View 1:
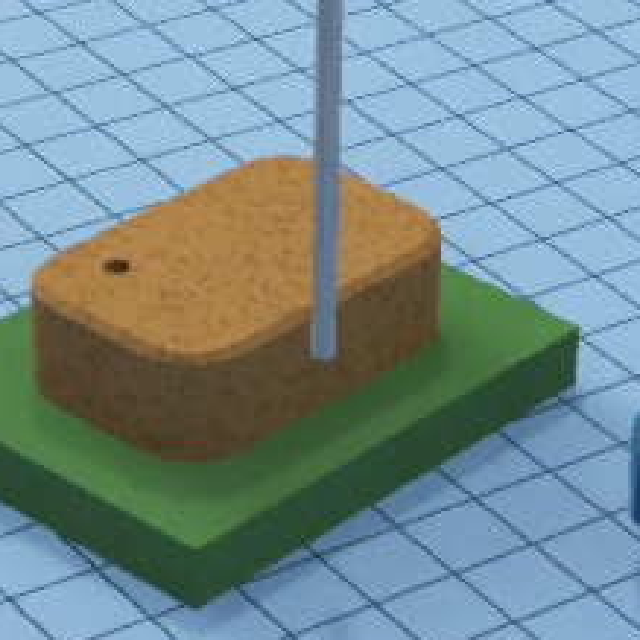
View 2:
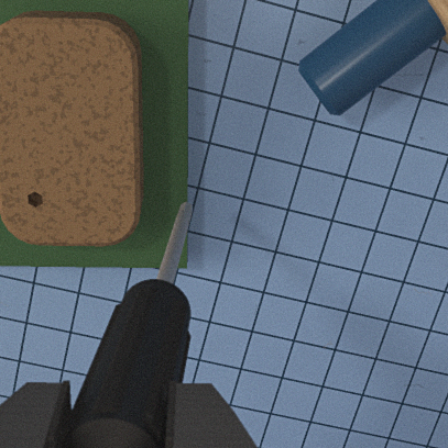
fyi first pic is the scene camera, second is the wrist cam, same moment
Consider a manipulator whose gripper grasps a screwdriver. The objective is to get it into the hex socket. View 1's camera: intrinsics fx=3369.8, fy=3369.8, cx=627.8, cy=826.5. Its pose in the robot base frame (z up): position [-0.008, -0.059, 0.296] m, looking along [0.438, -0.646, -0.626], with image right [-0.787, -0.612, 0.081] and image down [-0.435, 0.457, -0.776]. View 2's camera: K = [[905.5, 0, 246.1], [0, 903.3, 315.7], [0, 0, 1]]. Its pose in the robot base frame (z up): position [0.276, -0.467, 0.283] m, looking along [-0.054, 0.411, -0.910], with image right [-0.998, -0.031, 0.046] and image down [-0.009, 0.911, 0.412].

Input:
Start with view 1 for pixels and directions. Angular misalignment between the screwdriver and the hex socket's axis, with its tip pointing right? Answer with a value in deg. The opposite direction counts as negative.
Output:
0.3
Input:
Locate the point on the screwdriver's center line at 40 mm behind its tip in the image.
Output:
[327, 102]
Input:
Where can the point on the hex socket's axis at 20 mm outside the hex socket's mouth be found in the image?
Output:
[115, 150]
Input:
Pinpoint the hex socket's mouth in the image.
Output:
[117, 266]
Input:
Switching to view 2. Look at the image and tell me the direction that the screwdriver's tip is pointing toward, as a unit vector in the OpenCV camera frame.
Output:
[0.01, -0.36, 0.93]
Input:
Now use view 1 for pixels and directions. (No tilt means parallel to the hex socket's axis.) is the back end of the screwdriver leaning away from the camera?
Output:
yes
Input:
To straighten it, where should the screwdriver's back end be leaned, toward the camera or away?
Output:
It should be leaned toward the camera.
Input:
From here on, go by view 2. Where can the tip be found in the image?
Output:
[186, 207]
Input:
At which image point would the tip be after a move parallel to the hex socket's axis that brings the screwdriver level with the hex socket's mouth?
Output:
[186, 204]
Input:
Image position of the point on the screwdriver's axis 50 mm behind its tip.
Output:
[171, 260]
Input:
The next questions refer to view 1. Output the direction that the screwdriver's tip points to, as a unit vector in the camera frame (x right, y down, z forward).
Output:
[-0.07, 0.82, 0.56]
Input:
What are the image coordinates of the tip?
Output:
[322, 356]
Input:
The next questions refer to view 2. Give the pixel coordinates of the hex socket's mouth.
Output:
[35, 199]
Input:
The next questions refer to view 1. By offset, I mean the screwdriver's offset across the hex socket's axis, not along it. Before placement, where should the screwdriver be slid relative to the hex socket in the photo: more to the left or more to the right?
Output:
It should be slid more to the left.
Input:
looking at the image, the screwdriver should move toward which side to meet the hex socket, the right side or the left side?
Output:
the left side
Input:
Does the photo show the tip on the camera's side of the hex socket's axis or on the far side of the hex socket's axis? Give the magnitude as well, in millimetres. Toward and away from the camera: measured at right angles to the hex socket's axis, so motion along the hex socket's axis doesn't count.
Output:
camera's side, 30.3 mm
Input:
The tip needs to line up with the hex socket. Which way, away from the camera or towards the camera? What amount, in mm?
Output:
away, 30.3 mm
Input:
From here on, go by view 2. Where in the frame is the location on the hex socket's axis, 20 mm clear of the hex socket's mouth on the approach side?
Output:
[22, 221]
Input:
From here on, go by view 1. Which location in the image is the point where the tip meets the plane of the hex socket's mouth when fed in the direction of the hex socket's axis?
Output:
[322, 373]
